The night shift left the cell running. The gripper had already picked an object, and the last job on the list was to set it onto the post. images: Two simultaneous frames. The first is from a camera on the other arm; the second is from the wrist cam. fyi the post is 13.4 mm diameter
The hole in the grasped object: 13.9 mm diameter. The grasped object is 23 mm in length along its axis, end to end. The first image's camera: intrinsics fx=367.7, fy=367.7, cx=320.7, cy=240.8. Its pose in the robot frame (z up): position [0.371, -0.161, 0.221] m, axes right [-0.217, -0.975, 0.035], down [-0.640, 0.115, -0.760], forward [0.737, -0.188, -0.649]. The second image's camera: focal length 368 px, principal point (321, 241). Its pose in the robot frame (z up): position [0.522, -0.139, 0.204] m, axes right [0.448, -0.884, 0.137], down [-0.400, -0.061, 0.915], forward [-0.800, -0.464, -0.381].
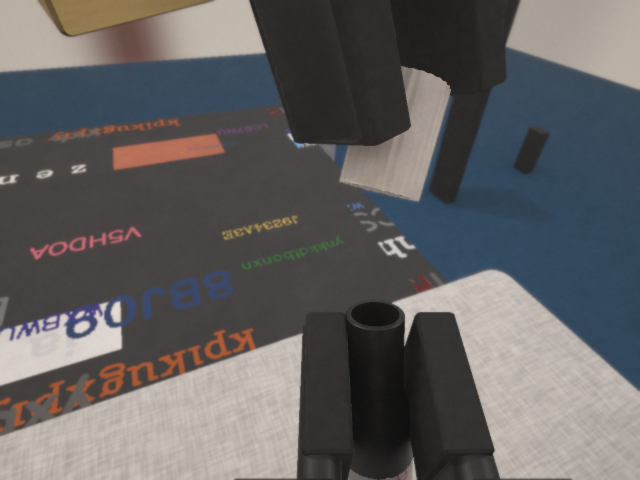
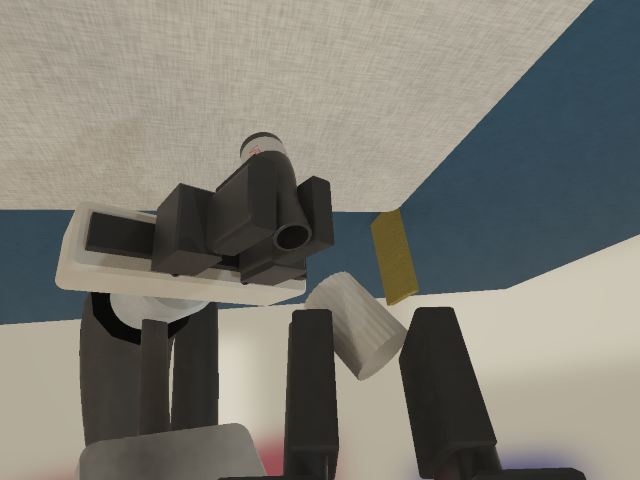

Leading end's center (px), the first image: (378, 191)
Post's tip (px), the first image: (375, 313)
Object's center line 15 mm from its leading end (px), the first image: (397, 120)
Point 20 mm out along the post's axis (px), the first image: (374, 229)
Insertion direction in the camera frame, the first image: [0.05, 0.95, 0.32]
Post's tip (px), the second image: (292, 237)
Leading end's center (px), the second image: (327, 295)
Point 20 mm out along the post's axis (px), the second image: (309, 283)
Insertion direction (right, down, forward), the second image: [-0.30, -0.69, 0.66]
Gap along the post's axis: 27.4 mm
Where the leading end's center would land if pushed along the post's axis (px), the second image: (302, 230)
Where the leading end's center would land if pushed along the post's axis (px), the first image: (378, 304)

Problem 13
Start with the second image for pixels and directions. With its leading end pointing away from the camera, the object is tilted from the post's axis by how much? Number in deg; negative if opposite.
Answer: -5

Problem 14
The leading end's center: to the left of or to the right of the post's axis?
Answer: Right

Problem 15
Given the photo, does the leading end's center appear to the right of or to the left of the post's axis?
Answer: Right

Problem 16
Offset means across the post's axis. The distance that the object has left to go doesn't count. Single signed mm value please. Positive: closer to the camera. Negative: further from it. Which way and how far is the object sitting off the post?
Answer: 1.7

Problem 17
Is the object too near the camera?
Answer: Yes

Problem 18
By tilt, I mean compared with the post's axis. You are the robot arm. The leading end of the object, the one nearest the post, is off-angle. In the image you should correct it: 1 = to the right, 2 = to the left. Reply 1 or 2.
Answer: 1
